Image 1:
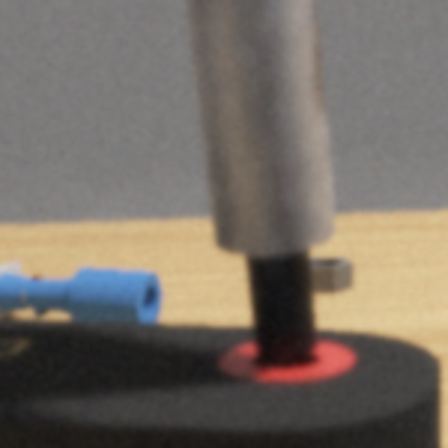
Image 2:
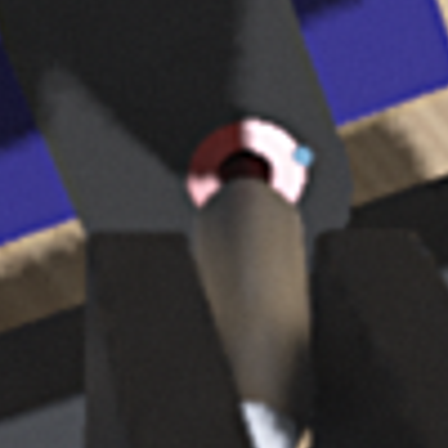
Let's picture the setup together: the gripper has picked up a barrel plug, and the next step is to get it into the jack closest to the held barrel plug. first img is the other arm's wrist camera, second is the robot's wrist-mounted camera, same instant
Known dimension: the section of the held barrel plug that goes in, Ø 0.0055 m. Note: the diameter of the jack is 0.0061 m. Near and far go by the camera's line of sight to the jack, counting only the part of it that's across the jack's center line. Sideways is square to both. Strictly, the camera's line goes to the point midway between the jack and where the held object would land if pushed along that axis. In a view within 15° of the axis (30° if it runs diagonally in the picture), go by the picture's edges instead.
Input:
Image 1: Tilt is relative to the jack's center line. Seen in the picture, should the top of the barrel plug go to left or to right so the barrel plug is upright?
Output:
right
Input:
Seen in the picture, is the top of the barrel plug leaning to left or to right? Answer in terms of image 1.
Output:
left
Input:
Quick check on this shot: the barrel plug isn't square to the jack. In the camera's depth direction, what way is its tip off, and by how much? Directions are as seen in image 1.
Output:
Away from the camera, 7°
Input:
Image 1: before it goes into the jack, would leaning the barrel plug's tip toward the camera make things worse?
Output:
no
